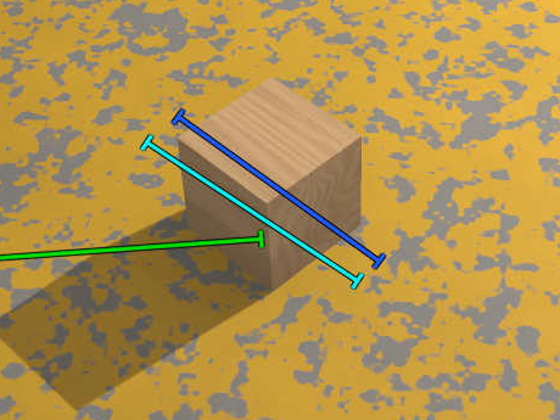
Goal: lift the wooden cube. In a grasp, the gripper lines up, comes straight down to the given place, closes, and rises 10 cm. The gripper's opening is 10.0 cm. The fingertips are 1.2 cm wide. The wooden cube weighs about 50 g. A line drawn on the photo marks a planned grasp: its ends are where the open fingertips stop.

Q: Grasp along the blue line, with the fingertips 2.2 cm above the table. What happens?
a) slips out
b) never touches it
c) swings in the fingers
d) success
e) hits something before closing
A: d
